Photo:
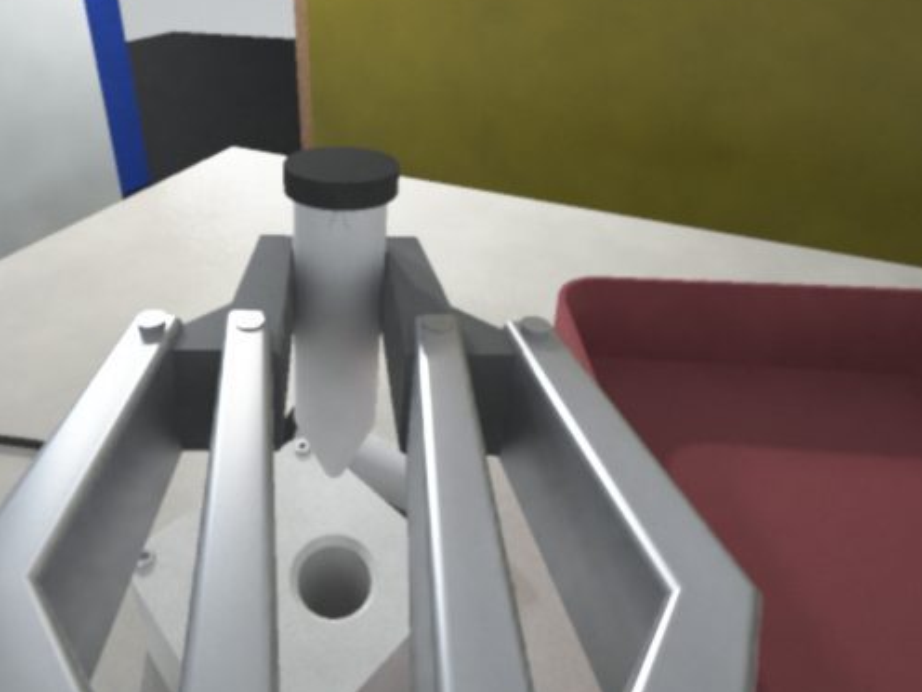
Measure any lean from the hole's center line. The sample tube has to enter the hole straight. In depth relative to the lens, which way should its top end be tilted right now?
Toward the lens
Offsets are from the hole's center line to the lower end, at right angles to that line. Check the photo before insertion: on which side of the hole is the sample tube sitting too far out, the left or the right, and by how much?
The right, 1.2 mm
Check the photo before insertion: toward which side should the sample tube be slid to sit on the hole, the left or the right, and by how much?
The left, 1.2 mm
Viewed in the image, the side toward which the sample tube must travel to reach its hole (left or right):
Left
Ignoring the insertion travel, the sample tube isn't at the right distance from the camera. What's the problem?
It's too far from the camera.
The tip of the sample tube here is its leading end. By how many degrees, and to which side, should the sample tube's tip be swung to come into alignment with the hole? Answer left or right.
3.0 degrees, right
